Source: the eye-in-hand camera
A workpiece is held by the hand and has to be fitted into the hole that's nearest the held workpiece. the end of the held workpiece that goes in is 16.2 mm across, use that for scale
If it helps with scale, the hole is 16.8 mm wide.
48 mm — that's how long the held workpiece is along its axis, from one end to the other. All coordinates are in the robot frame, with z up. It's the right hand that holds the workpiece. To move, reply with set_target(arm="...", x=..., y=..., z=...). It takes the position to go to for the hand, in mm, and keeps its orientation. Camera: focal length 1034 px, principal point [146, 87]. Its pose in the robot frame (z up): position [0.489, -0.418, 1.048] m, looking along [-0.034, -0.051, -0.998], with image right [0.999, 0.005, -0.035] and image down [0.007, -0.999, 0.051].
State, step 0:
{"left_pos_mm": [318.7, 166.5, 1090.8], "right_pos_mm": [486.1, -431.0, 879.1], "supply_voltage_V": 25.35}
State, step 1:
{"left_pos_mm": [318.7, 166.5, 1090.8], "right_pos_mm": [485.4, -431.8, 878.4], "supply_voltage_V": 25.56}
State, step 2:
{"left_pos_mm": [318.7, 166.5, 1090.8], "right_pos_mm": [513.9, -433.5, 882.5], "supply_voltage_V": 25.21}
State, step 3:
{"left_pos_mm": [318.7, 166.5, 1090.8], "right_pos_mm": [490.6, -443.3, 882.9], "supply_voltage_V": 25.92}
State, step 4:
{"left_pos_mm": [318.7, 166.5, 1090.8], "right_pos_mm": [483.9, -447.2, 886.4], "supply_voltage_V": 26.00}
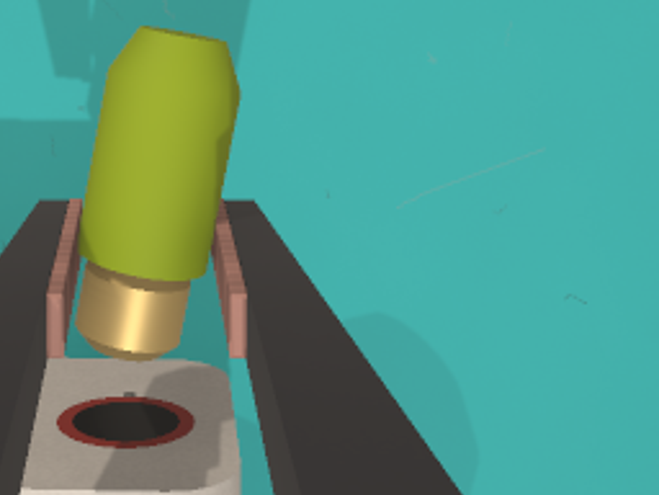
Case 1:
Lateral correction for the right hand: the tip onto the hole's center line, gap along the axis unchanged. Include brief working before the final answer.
Now at [483.9, -447.2, 886.4]
Move by [0.1, 0.0, -3.3]
x: 483.9 + 0.1 = 484.0
y: -447.2 + 0.0 = -447.2
z: 886.4 - 3.3 = 883.1
So: set_target(arm="right", x=484.0, y=-447.2, z=883.1)

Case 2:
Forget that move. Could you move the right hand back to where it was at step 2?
set_target(arm="right", x=513.9, y=-433.5, z=882.5)

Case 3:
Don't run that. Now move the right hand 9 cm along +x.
set_target(arm="right", x=573.9, y=-447.2, z=886.4)

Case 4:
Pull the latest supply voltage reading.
26.00 V
